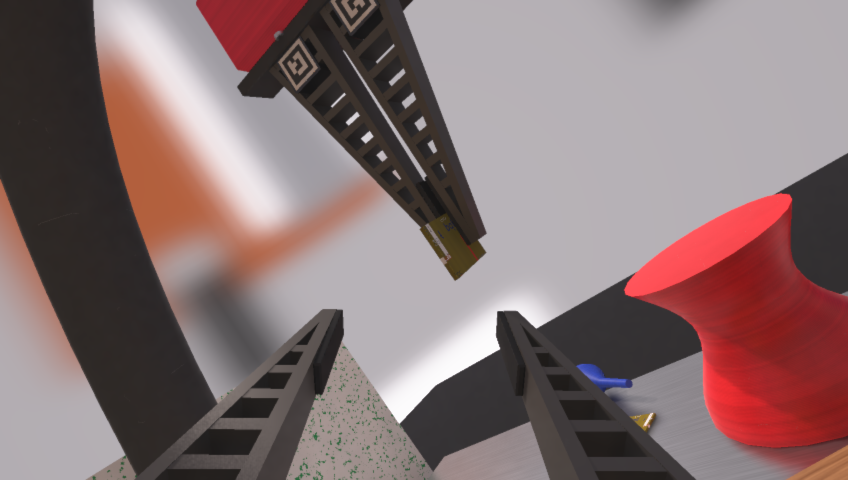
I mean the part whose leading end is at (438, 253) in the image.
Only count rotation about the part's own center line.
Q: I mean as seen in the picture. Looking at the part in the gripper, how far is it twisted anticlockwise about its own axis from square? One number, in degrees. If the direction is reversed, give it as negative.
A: 1
